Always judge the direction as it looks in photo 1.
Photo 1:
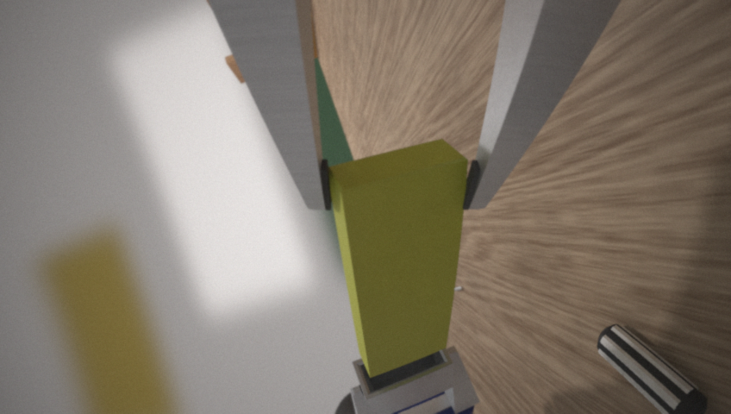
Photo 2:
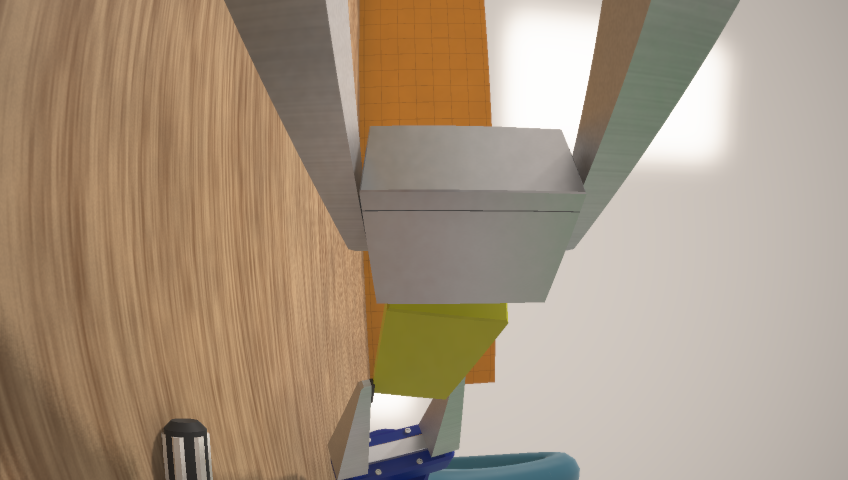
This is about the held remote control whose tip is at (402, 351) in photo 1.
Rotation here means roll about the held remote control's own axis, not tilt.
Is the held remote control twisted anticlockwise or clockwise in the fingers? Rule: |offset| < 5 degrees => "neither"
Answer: Anticlockwise
